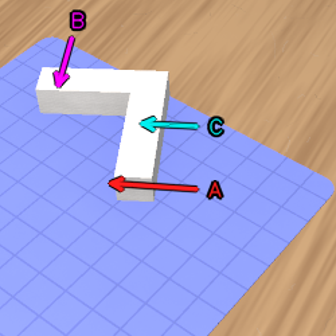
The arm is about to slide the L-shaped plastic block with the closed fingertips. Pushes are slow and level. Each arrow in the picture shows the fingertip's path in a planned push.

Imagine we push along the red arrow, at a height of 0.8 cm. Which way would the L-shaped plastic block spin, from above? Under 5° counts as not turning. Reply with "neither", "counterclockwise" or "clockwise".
clockwise
